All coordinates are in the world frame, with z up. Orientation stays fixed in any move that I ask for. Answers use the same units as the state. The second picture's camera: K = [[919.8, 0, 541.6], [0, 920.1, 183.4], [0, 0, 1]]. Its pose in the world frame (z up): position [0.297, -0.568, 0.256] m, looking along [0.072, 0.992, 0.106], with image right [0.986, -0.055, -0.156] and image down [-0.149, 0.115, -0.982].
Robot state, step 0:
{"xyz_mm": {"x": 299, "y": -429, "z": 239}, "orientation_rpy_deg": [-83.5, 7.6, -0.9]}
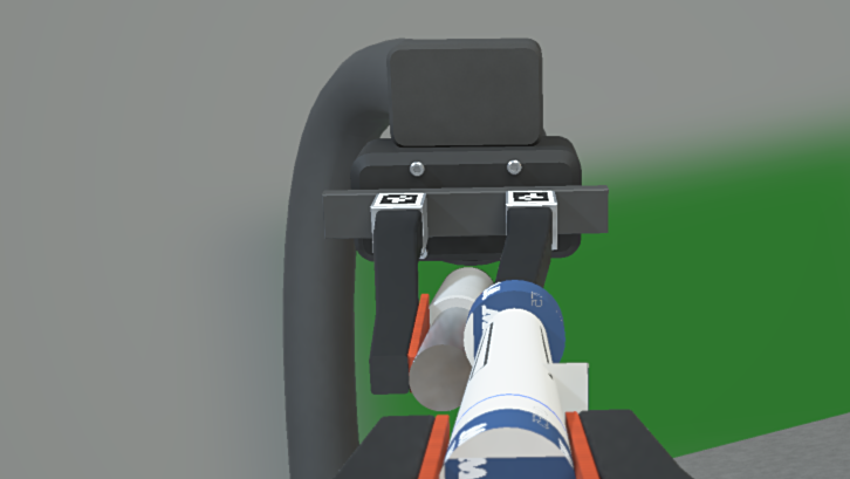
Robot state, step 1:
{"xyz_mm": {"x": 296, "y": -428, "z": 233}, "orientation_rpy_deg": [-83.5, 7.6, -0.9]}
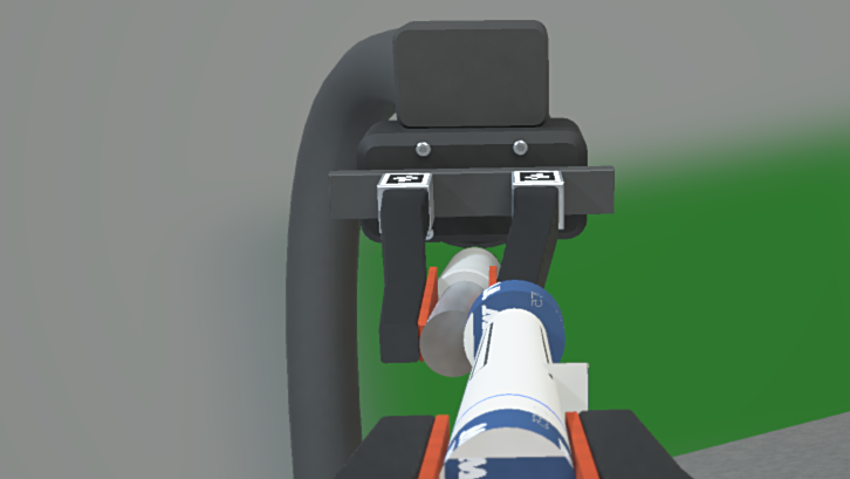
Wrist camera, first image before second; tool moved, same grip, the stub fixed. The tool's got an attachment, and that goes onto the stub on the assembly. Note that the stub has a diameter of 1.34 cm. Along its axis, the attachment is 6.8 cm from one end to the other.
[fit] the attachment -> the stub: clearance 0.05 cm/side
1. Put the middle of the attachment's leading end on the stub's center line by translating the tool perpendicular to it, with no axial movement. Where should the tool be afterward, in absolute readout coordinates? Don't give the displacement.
{"x": 283, "y": -427, "z": 231}
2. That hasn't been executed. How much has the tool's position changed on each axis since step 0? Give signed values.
{"x": -3, "y": 1, "z": -6}
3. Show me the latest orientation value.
[-83.5, 7.6, -0.9]
